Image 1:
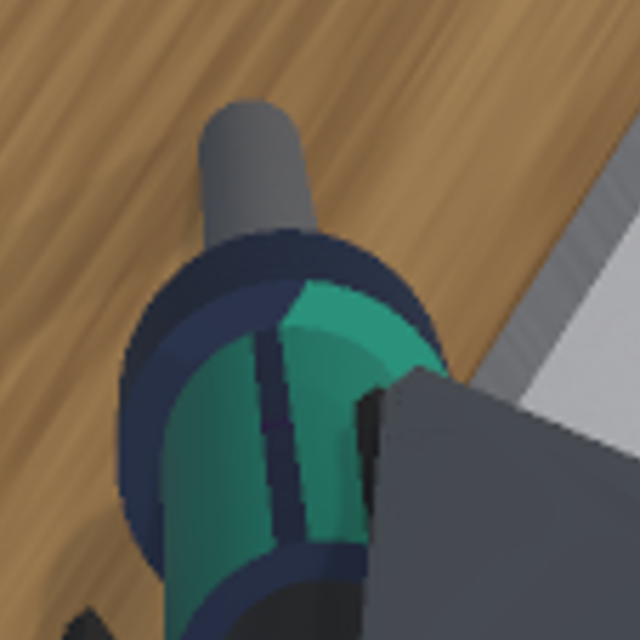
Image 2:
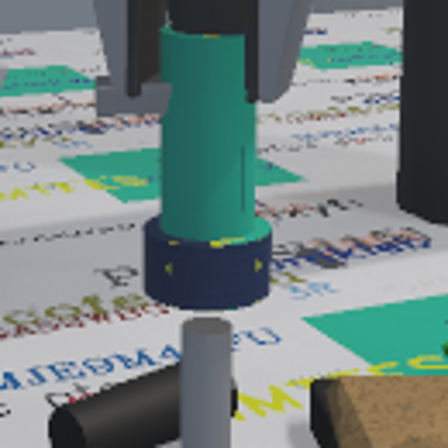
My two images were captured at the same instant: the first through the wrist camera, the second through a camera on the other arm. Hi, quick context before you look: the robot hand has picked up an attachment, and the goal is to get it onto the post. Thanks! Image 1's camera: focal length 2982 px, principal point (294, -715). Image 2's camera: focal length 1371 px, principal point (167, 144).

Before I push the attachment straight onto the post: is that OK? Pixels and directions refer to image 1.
Yes. It's lined up and straight, so push it straight on.
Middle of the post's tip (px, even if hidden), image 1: (278, 361)
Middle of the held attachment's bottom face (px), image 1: (283, 395)
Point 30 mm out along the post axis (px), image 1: (310, 602)
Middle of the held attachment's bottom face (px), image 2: (206, 290)
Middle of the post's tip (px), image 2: (206, 325)
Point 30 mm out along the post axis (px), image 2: (208, 100)
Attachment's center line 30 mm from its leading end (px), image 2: (208, 61)
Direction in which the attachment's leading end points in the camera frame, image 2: [0.00, 0.97, 0.23]
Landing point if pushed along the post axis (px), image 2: (206, 325)
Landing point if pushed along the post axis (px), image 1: (279, 362)
